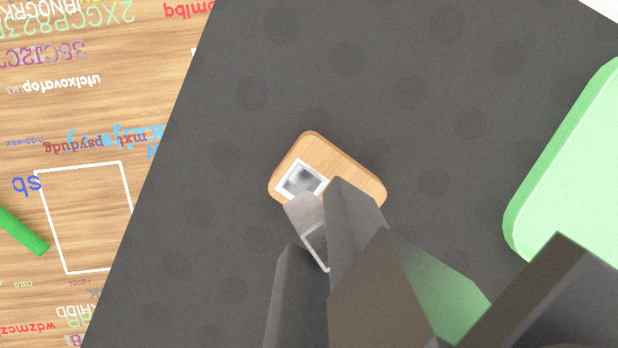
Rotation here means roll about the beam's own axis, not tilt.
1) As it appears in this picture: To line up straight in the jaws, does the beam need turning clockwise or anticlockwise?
anticlockwise
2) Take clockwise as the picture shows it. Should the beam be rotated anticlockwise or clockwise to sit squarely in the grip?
anticlockwise
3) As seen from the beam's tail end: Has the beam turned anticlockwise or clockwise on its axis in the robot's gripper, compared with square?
clockwise
